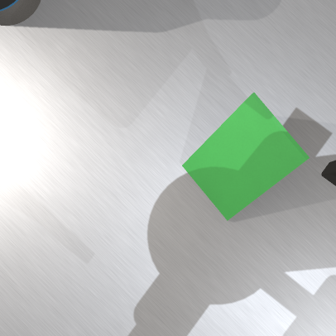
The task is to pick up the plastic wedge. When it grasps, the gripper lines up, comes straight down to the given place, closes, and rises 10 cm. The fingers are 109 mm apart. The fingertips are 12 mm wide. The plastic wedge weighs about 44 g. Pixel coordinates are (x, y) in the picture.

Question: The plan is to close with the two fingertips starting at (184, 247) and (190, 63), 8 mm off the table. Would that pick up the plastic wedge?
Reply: No
